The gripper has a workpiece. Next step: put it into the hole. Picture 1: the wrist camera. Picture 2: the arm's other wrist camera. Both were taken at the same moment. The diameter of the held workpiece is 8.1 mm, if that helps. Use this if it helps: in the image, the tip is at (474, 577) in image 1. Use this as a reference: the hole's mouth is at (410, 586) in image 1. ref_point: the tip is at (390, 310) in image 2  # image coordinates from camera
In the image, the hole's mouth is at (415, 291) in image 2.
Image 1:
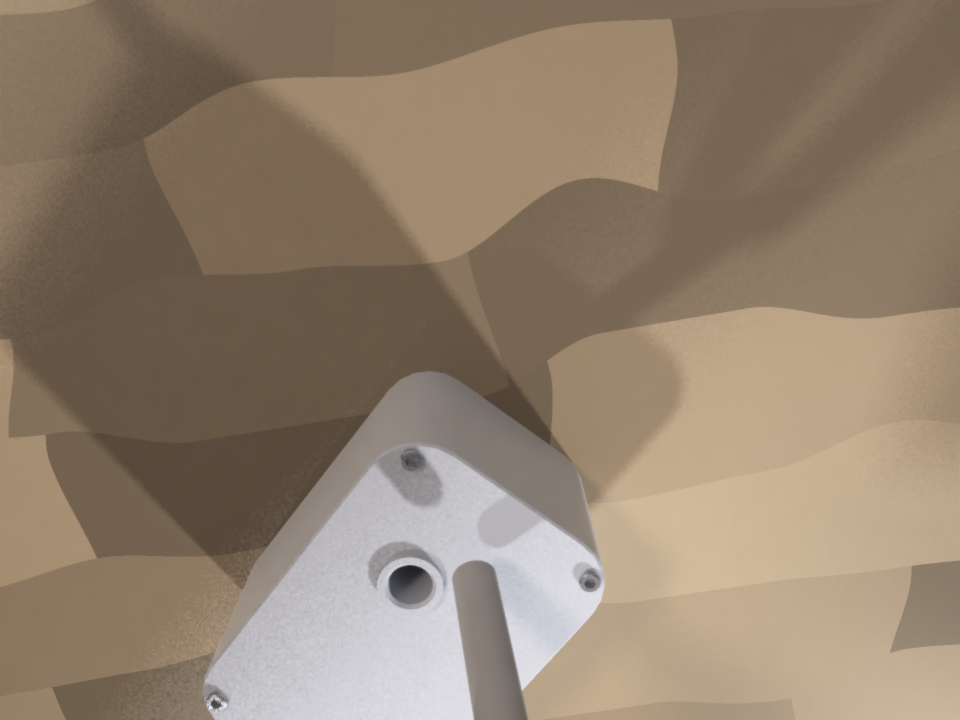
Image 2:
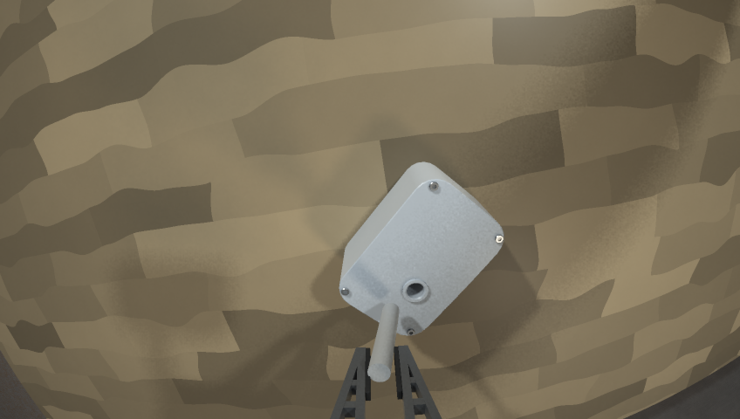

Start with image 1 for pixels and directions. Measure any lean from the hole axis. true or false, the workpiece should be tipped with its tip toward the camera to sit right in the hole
false

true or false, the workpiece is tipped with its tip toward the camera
true

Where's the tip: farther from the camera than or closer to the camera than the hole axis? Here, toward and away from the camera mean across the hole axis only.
Closer

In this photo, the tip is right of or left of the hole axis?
Right

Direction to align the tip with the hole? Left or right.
Left
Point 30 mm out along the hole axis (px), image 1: (397, 689)
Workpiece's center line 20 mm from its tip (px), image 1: (489, 659)
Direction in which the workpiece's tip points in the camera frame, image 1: [-0.13, -0.46, 0.88]
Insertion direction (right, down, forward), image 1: [0.00, -0.31, 0.95]
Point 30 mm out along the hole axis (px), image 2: (423, 327)
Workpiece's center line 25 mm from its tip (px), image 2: (386, 334)
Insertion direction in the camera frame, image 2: [0.00, -0.31, 0.95]
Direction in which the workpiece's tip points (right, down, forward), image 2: [0.13, -0.15, 0.98]
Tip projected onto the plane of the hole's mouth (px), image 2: (390, 302)
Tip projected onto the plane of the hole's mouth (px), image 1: (474, 557)

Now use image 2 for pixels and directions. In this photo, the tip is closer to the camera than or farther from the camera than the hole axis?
Farther

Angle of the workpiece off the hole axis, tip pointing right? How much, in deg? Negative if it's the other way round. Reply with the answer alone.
6
